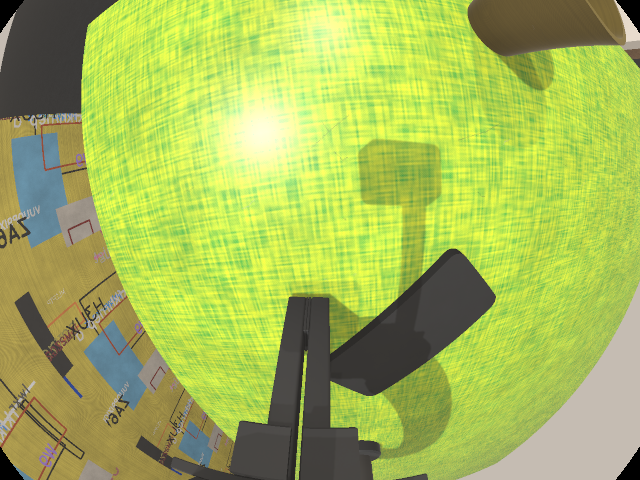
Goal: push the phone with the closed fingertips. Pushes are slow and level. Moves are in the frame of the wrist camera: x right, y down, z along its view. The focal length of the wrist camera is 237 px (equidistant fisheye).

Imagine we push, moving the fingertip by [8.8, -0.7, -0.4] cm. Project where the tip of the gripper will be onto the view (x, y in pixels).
[430, 296]

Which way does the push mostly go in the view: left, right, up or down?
right

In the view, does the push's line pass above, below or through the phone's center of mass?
Above it

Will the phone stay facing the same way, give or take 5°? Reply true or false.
false
